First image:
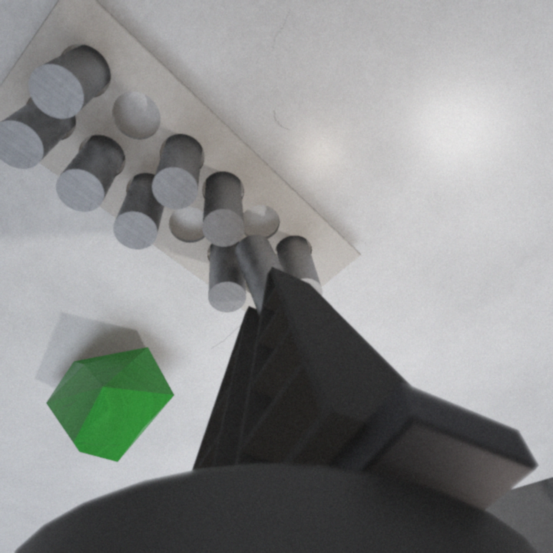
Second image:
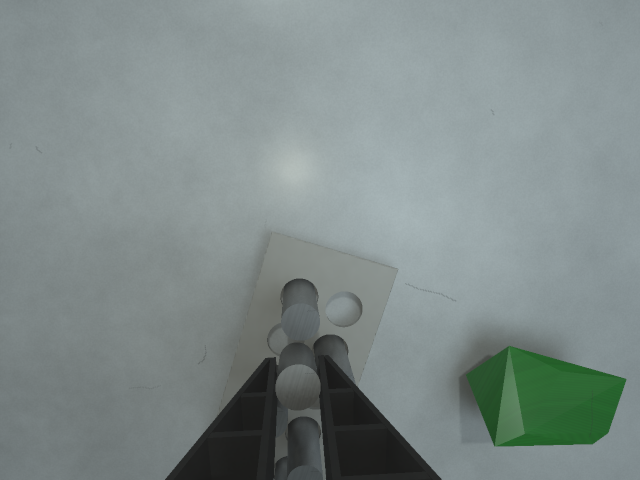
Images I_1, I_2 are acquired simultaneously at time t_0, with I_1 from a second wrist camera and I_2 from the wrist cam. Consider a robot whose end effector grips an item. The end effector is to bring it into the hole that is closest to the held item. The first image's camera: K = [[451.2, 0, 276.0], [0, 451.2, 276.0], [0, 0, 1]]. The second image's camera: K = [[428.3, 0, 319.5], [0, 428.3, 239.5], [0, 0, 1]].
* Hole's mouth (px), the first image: (260, 223)
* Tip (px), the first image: (252, 249)
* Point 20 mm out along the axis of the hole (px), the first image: (263, 247)
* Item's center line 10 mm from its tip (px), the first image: (259, 265)
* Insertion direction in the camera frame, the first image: [-0.10, -0.55, 0.83]
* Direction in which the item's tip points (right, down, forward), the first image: [-0.30, -0.62, 0.72]
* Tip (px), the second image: (296, 360)
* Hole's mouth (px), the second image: (285, 339)
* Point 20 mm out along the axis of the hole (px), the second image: (285, 360)
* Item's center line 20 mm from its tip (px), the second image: (297, 372)
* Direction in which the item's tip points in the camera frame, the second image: [-0.06, 0.07, 1.00]
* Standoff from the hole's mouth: 16 mm
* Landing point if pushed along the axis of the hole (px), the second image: (296, 343)
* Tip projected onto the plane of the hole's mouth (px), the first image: (250, 230)
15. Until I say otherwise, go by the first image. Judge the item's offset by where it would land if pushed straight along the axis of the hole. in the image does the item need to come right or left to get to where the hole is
right
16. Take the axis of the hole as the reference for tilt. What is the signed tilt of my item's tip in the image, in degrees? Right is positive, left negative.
-11°
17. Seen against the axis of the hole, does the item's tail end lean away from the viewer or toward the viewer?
Away
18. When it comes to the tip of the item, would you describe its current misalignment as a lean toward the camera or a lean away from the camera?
Toward
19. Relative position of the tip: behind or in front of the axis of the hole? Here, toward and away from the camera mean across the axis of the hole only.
Behind
